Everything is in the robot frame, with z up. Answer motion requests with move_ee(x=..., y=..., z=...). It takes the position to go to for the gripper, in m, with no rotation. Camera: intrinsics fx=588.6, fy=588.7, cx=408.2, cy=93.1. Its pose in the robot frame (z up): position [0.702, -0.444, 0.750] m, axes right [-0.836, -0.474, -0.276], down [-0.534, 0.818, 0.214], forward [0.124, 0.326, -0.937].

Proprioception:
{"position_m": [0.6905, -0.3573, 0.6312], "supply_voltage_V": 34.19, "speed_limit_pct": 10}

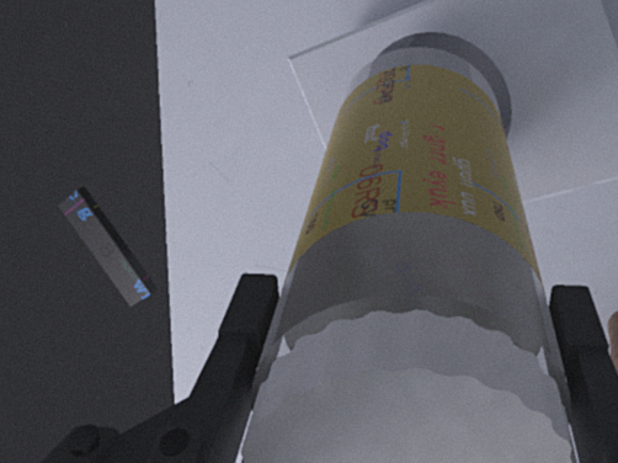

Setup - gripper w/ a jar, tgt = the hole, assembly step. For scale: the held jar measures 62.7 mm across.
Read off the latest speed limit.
10%
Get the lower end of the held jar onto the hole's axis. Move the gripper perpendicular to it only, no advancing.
move_ee(x=0.6888, y=-0.3598, z=0.6312)
